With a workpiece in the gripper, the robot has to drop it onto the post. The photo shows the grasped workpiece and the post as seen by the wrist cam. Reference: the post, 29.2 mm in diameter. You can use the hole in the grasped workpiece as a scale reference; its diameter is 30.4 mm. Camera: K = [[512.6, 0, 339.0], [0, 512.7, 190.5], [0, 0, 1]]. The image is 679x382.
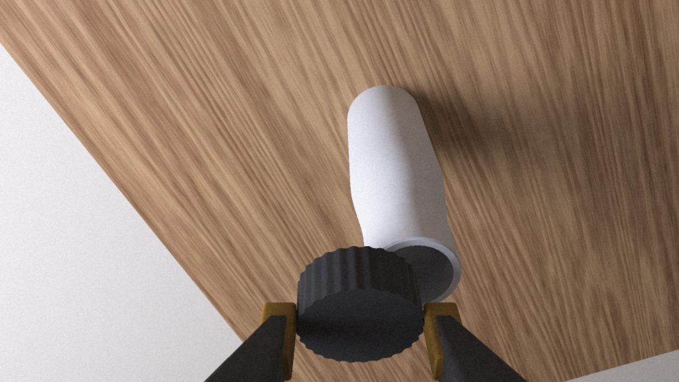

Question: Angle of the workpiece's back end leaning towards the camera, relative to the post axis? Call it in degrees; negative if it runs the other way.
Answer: -10
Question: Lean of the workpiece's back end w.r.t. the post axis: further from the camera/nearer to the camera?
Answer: further
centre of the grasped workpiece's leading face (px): (357, 286)
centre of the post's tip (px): (414, 276)
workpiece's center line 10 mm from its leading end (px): (359, 314)
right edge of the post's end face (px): (460, 271)
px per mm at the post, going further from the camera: 2.5
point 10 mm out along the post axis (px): (418, 299)
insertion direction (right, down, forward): [-0.01, -0.52, 0.85]
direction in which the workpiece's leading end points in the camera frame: [-0.03, -0.66, 0.75]
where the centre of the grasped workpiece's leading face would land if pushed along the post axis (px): (357, 279)
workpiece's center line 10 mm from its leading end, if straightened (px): (358, 310)
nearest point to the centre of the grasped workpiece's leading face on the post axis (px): (415, 283)
